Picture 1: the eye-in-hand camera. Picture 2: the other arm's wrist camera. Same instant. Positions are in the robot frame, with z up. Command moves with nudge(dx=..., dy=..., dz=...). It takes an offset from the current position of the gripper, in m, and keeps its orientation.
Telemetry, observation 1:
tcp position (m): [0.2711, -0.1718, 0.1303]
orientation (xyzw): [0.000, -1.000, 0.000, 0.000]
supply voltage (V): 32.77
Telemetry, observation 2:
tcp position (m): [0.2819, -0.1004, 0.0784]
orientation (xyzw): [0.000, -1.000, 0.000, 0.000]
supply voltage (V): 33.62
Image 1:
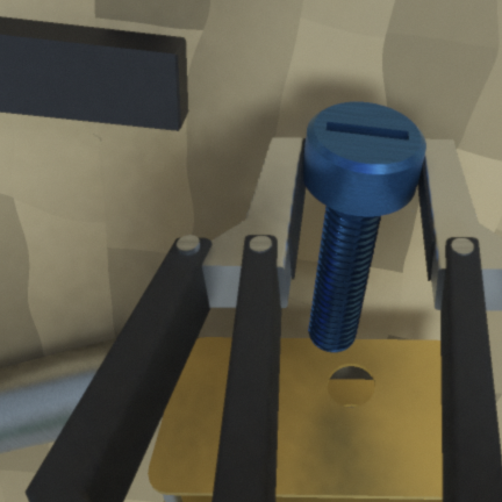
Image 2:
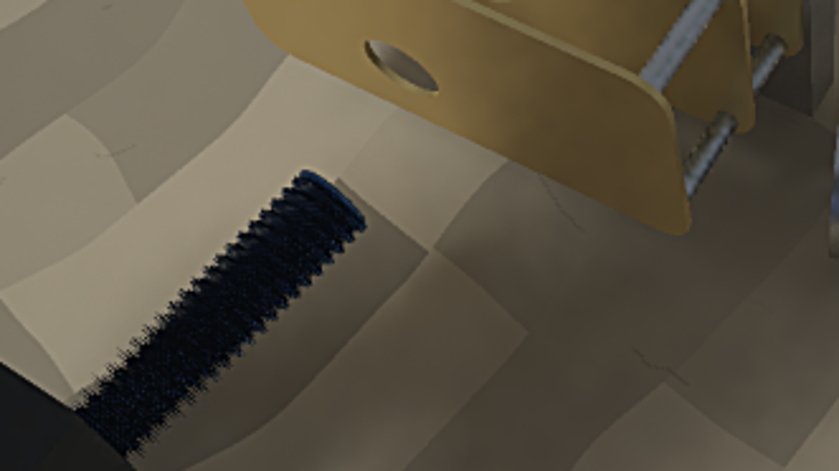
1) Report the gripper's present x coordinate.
0.2819 m
